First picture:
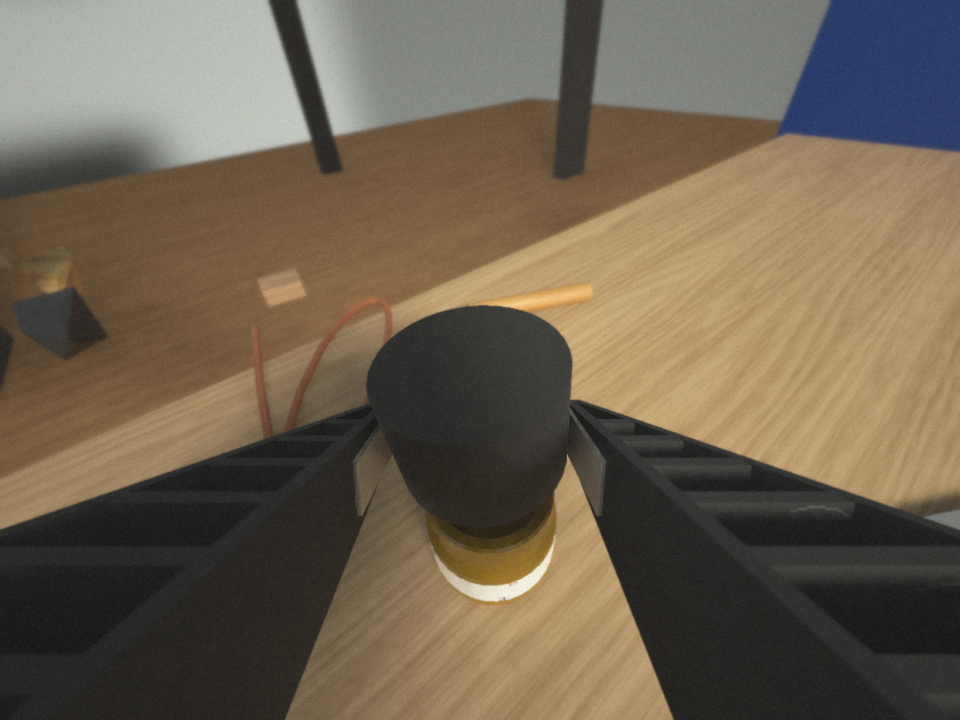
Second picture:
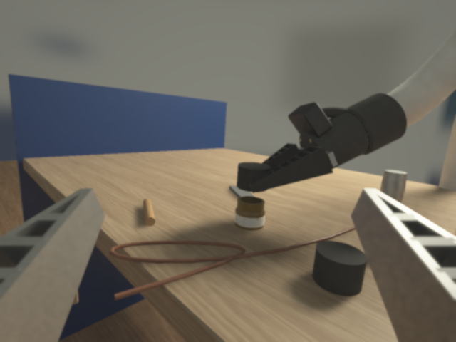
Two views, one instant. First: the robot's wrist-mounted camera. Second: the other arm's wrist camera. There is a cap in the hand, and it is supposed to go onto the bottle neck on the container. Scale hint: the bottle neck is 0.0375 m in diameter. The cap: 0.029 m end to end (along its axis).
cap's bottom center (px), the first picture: [483, 446]
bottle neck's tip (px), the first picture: [489, 485]
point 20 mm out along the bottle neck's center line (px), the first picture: [485, 443]
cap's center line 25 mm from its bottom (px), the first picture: [470, 376]
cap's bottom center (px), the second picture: [252, 186]
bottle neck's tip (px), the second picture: [251, 200]
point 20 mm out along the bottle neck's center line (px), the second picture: [252, 185]
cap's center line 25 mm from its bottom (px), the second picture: [253, 168]
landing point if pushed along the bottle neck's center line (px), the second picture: [251, 200]
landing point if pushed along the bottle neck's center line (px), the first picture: [486, 485]

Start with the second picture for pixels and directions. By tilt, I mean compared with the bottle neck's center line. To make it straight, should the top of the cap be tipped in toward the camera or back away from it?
It should be tipped 3 degrees back away from the camera.

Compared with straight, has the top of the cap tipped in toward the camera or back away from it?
It has tipped 3 degrees in toward the camera.

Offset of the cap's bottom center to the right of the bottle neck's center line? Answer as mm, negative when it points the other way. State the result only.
0.1

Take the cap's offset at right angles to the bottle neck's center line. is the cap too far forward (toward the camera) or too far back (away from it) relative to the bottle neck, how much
too far forward, 0.8 mm

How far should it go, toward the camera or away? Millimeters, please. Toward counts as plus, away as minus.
-0.8 mm

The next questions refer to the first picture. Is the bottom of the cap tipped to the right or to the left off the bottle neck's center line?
right

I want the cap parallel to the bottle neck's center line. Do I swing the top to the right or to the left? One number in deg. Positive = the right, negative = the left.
3
